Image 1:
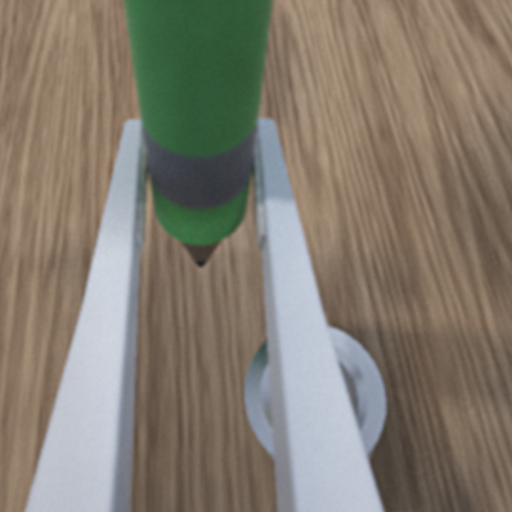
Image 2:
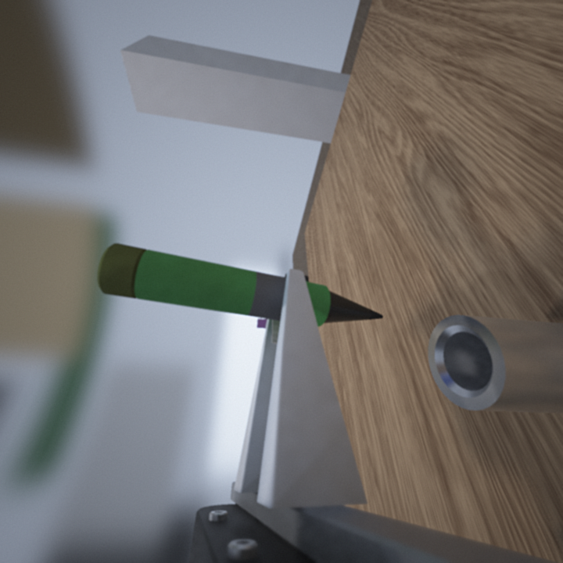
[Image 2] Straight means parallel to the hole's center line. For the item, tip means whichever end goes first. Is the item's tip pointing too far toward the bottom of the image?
Yes
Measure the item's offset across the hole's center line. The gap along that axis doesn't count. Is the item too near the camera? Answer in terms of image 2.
No
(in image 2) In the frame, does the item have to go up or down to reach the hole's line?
It has to go down in the frame.
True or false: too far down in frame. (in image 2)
False
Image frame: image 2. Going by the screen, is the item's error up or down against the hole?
The error is up on the screen.
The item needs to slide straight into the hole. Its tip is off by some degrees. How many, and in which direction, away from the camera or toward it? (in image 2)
9 degrees, away from the camera.
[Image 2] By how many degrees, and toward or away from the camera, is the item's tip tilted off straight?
9 degrees, away from the camera.
